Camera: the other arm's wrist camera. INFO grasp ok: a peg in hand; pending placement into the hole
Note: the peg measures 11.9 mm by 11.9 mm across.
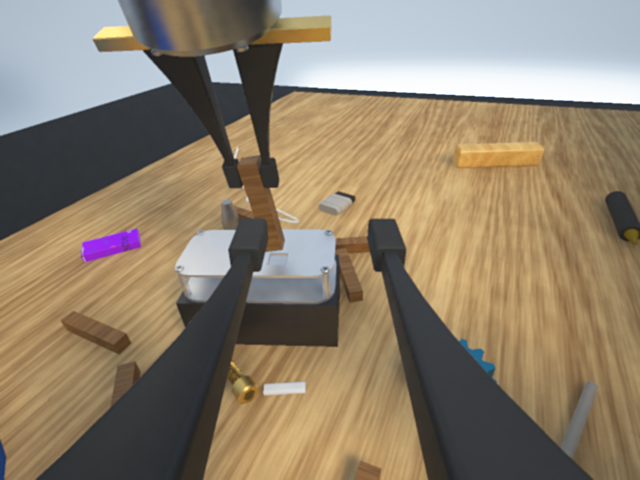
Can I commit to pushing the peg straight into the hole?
No. Tilt the peg's rear end 8° right and 2° closer to the camera, pivoting on its lower end. Then push it straight in.
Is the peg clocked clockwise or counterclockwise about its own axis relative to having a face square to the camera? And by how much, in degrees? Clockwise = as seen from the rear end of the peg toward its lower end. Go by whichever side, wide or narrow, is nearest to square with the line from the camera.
20° clockwise
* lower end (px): (275, 245)
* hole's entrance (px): (277, 258)
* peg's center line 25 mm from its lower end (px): (265, 215)
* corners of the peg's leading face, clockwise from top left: (269, 241), (285, 240), (282, 250), (265, 252)
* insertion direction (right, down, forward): [0.05, 0.82, 0.57]
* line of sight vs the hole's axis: 53°
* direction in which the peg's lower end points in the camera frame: [0.19, 0.81, 0.55]
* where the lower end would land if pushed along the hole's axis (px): (277, 258)
